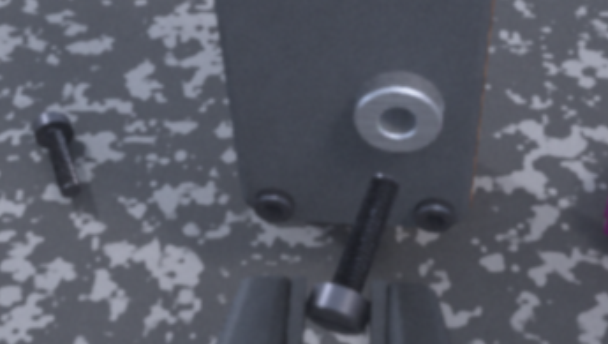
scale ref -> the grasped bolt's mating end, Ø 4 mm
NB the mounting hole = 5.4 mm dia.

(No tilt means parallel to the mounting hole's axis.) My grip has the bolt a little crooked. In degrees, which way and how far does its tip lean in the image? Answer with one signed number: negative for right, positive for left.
-13.5°

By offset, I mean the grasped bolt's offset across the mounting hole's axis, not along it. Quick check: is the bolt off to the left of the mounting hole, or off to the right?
It's off to the left.

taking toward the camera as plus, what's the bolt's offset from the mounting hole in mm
+7 mm

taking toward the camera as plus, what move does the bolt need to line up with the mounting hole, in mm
-7 mm

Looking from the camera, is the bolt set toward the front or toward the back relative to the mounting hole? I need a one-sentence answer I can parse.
It is set toward the front.

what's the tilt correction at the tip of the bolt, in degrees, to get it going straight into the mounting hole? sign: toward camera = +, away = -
-15.5°

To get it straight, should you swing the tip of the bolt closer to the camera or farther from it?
farther
